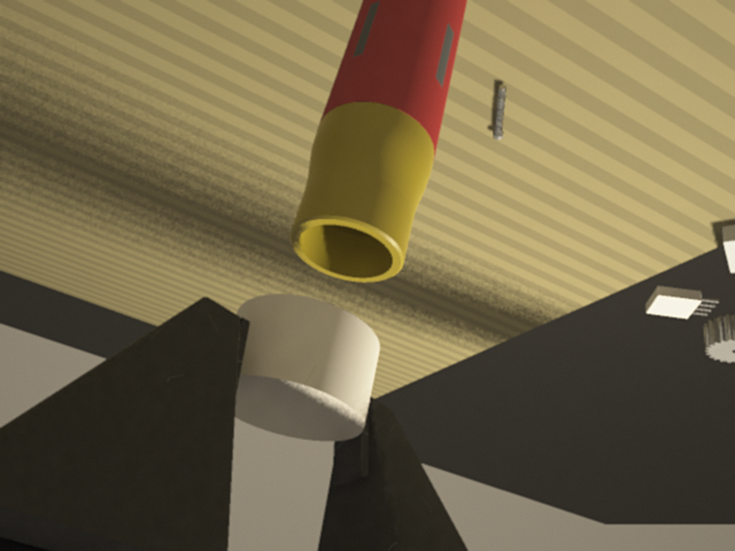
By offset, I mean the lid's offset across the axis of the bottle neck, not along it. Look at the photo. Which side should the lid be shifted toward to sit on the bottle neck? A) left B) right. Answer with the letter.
B

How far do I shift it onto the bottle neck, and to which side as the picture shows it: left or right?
2.7 mm to the right

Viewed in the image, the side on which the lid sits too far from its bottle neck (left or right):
Left

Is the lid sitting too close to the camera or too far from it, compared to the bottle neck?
Too far

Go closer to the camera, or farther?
Closer.

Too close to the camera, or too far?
Too far.

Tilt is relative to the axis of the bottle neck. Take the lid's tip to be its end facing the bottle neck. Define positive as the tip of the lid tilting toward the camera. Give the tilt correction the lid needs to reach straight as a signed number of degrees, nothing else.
5

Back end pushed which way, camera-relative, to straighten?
Away from the camera.

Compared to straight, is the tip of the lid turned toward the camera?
No
